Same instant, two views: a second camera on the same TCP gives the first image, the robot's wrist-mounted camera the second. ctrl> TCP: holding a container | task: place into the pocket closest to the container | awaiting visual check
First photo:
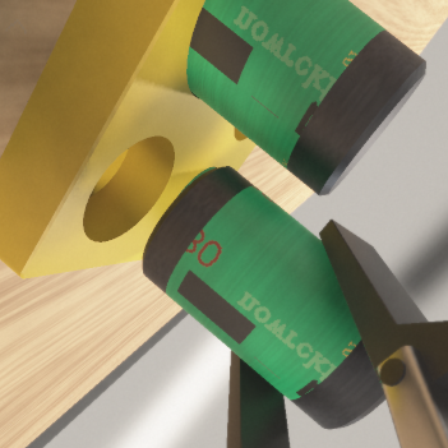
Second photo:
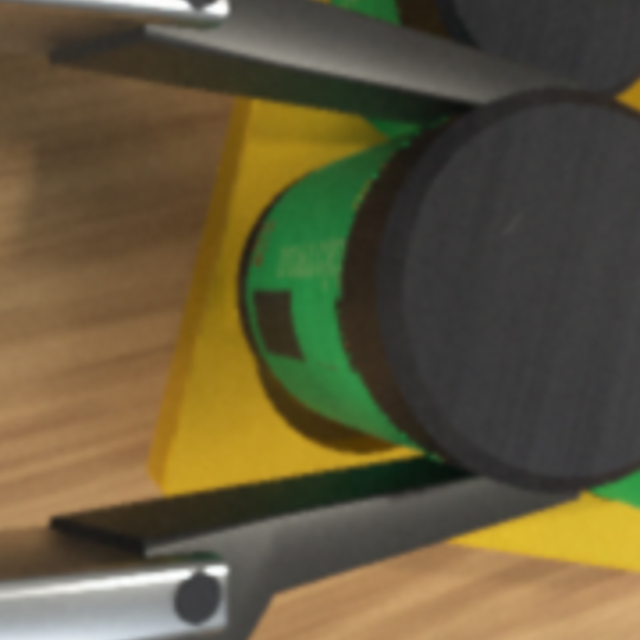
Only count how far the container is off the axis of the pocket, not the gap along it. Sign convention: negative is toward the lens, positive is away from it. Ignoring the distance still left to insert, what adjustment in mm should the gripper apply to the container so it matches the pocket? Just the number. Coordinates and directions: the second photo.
9.3

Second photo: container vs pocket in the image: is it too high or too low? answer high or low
high

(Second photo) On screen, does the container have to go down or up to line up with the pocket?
Down
